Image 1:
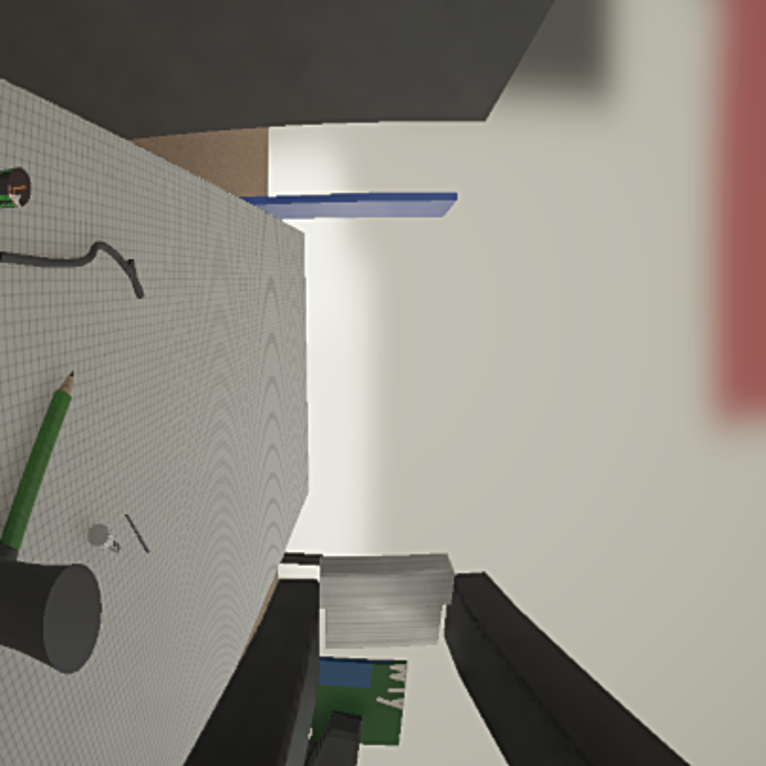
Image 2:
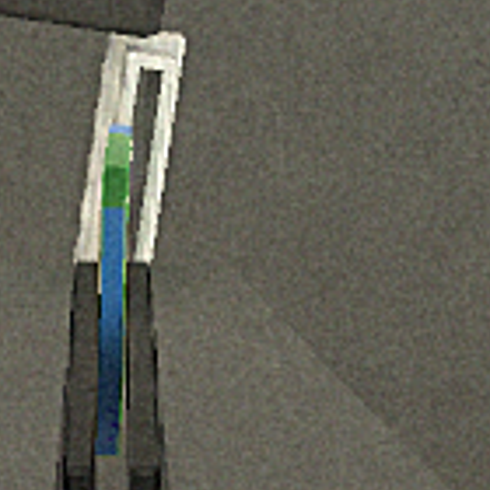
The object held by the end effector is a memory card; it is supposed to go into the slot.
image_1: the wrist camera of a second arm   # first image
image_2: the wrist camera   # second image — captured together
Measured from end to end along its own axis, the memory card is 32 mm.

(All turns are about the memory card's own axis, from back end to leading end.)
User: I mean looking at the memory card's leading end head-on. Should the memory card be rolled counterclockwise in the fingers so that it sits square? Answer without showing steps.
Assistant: no

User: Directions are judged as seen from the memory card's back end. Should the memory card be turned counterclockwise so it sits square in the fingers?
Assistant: yes

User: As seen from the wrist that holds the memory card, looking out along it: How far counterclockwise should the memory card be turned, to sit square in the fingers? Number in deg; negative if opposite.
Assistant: 2
